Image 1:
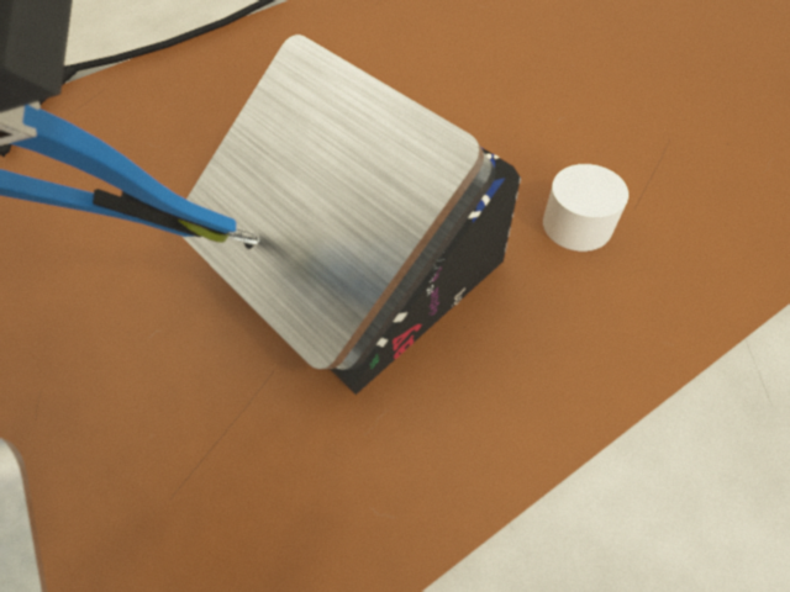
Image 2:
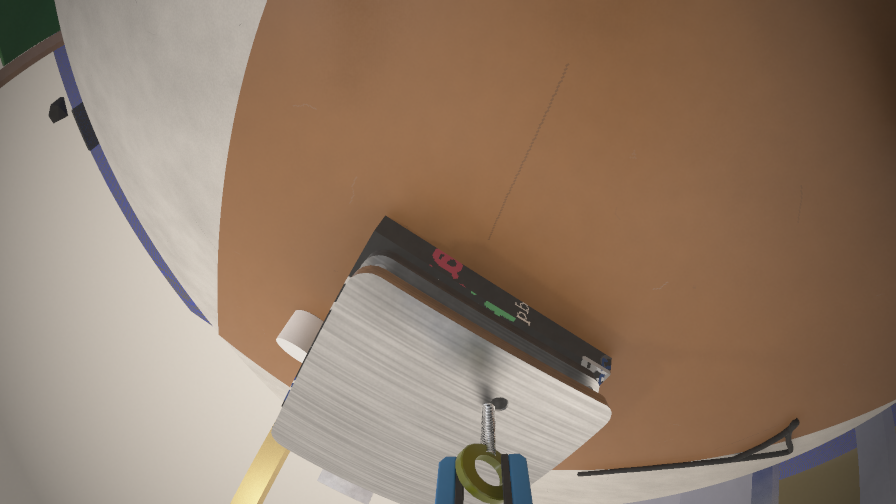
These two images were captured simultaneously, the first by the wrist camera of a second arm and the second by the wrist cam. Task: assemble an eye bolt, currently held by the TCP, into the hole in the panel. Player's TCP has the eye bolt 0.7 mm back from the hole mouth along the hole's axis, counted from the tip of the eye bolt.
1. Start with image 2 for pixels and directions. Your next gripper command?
Swing the eye bolt's tail end 2 degrees right and 4 degrees farther from the camera, pivoting on its tip. Shift the eye bolt 0.31 cm right. Then slide it straight in.
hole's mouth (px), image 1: (248, 241)
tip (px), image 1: (254, 239)
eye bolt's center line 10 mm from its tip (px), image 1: (235, 233)
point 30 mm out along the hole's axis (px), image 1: (181, 218)
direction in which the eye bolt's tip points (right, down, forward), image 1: [0.39, 0.08, 0.92]
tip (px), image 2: (488, 407)
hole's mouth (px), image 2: (498, 404)
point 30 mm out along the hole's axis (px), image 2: (506, 488)
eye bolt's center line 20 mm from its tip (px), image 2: (487, 457)
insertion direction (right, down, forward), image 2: [0.05, -0.30, 0.95]
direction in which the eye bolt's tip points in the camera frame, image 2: [0.10, -0.25, 0.96]
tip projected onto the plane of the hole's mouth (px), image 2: (488, 406)
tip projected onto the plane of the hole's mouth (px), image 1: (256, 239)
